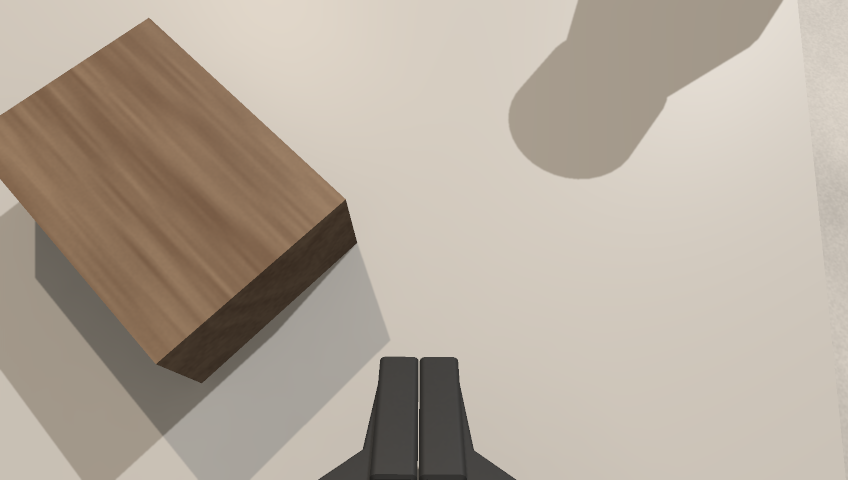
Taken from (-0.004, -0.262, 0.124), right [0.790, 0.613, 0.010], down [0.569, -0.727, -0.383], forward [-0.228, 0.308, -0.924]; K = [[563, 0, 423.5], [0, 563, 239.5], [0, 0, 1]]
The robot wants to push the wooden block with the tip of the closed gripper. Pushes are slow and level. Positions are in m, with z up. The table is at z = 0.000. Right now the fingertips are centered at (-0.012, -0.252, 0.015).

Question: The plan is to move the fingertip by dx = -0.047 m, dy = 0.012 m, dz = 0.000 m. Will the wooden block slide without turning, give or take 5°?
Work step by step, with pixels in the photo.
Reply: The push goes from (418, 398) to (280, 212).
In the photo, it goes mostly up.
The center of mass is at (174, 193). Projected to the push's height, it's at (168, 187).
The push's line passes right of the center of mass.
Pushing up, right of the center of mass, turns it counterclockwise.
Answer: No

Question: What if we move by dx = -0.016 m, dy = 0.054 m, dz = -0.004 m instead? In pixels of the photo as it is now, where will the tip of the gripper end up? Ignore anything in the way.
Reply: (508, 165)
